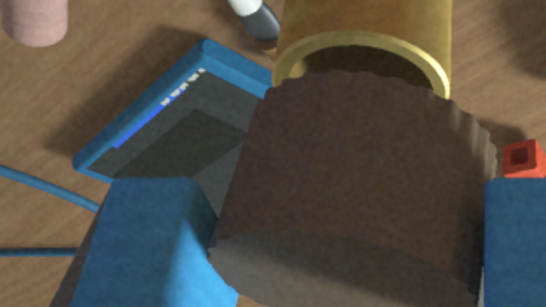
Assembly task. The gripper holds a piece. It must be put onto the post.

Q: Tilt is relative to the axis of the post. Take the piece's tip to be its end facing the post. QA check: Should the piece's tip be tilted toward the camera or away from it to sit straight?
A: The tip should be tilted 2.3° away from the camera.
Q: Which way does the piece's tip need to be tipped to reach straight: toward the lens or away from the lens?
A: Away from the lens, by 2.3°.
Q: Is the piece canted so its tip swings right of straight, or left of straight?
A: Right
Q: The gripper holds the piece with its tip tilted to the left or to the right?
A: The tip is tilted to the right.
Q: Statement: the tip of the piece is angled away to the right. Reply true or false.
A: true
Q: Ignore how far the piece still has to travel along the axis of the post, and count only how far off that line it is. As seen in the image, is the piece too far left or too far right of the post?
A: Too far right
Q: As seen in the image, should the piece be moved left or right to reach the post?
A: Left
